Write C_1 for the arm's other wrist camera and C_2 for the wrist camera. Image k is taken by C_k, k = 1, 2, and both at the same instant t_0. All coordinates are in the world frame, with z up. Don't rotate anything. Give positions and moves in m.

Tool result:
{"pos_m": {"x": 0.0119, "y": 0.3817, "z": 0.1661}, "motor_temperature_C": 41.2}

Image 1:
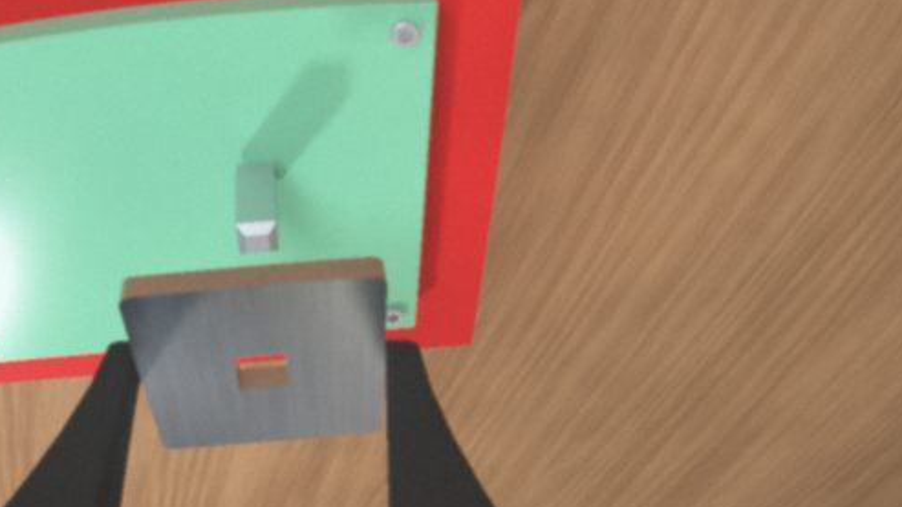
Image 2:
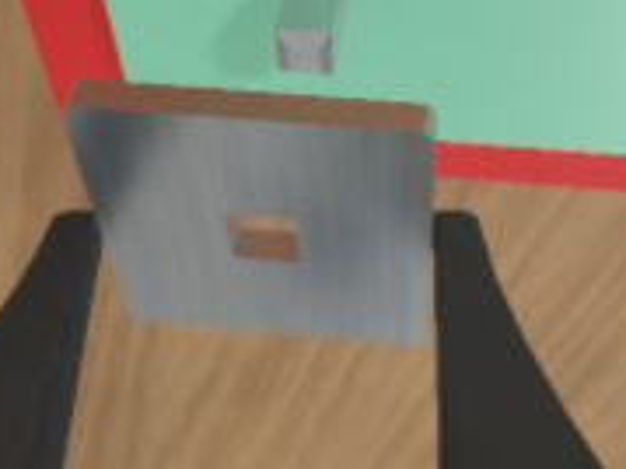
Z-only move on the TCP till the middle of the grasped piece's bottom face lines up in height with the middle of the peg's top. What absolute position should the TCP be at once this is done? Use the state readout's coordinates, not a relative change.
{"x": 0.0119, "y": 0.3817, "z": 0.1417}

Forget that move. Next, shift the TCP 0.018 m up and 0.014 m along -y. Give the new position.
{"x": 0.0119, "y": 0.3677, "z": 0.1841}
